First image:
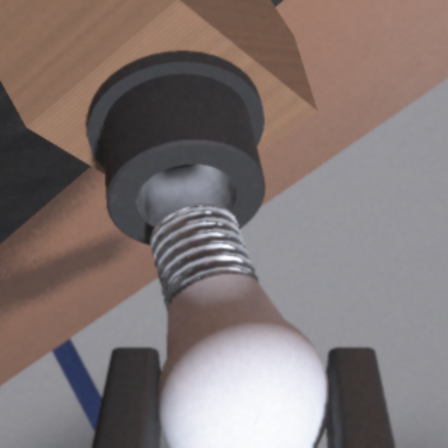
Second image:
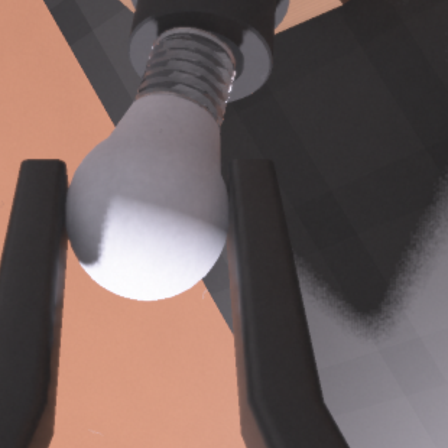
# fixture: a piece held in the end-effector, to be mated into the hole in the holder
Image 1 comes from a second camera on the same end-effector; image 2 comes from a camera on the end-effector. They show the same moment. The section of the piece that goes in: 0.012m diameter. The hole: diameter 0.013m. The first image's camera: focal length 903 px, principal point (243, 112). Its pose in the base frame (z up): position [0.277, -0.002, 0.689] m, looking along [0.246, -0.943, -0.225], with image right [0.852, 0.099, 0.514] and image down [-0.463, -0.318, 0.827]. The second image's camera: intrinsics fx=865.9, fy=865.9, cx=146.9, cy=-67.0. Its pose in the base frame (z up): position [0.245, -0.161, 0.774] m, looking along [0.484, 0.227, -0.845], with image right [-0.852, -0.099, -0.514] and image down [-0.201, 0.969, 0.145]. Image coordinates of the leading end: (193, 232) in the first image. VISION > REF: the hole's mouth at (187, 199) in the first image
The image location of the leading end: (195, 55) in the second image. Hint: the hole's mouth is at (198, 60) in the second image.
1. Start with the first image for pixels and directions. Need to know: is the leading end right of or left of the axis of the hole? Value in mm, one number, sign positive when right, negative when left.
0.2
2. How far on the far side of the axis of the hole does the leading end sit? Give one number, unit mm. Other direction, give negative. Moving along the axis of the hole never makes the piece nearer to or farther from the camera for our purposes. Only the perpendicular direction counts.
3.8
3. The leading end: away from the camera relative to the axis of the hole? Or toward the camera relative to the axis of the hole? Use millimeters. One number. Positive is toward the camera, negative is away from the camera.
-3.8
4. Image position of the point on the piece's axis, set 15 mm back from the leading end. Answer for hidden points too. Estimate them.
(222, 326)
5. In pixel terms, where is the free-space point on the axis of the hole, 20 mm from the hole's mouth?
(205, 330)
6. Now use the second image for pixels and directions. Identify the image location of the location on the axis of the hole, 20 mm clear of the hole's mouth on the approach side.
(181, 182)
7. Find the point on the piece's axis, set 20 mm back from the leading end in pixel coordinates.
(157, 178)
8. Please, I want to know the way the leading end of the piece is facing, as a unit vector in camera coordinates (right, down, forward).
[0.27, -0.64, 0.72]
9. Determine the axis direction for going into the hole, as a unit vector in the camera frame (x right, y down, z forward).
[0.15, -0.66, 0.74]
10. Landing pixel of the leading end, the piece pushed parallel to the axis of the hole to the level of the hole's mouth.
(197, 42)
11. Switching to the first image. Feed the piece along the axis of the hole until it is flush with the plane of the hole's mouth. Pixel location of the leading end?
(191, 218)
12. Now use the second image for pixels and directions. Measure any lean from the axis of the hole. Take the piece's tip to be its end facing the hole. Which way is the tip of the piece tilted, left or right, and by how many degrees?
Right, 7 degrees
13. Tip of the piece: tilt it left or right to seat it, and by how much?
Left by 7°
